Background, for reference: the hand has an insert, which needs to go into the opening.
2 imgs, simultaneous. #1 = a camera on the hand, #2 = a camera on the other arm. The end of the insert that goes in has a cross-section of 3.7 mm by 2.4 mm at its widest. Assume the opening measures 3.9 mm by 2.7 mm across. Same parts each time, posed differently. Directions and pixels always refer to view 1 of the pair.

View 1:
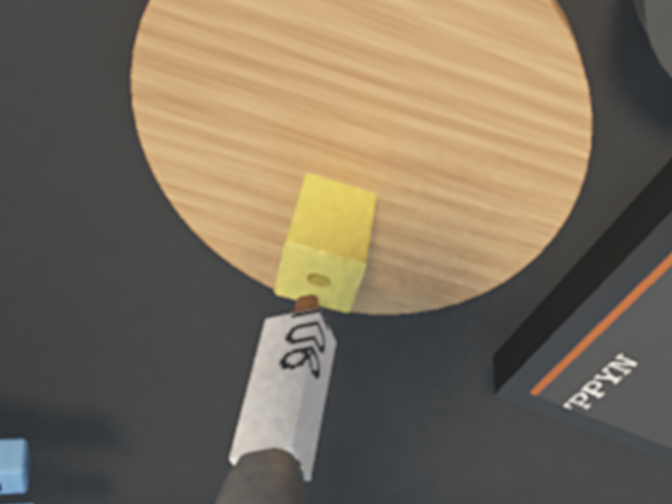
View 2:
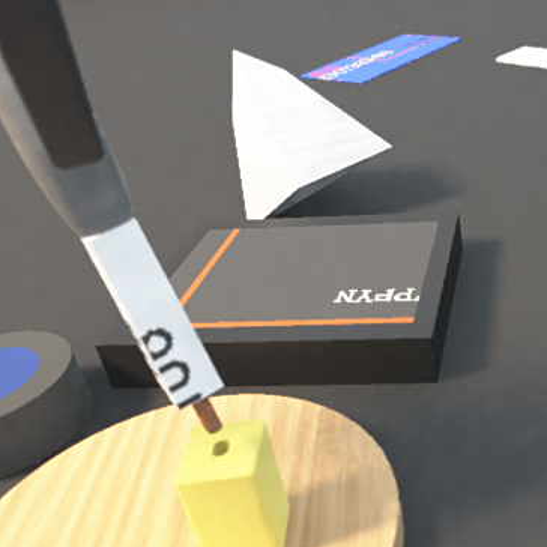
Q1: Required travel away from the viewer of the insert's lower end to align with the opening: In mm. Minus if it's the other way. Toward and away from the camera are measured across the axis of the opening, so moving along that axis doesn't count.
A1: -0.3
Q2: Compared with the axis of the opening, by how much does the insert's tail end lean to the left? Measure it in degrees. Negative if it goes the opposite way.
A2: -0.5
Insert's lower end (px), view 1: (308, 300)

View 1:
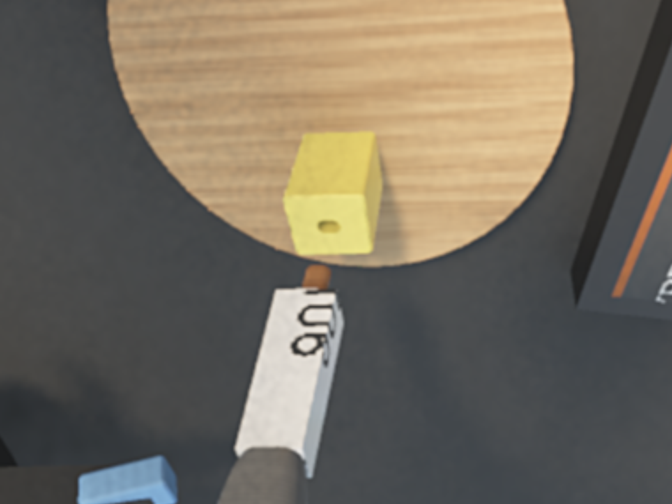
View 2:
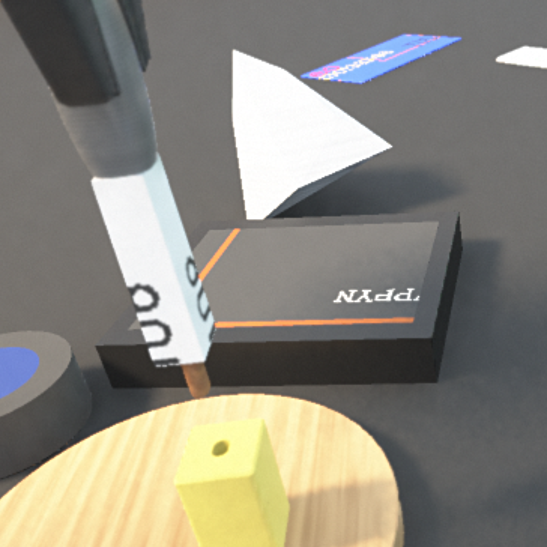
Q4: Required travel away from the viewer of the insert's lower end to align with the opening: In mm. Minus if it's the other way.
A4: 0.0
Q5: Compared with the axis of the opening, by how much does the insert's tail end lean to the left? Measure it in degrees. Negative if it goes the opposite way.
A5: 0.0
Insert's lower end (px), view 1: (318, 271)

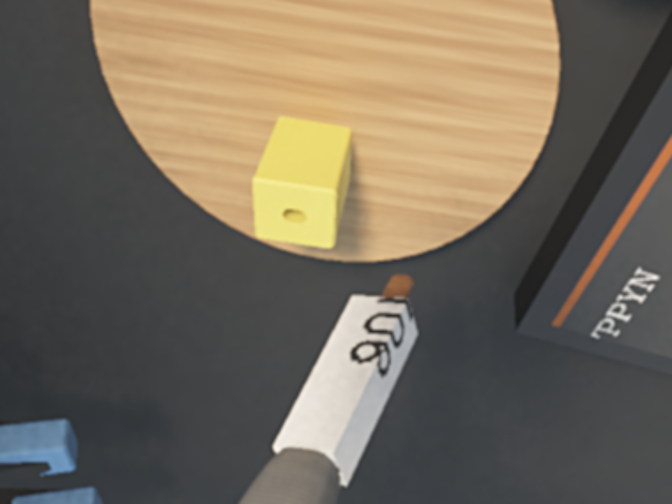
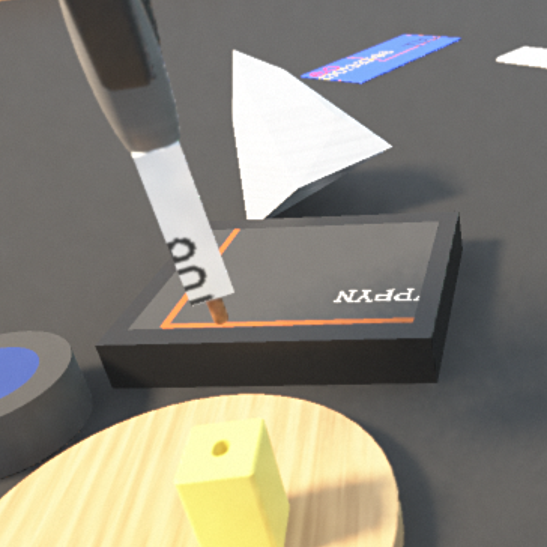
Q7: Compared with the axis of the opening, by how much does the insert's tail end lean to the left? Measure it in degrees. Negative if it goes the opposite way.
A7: +13.2
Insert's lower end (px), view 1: (402, 281)
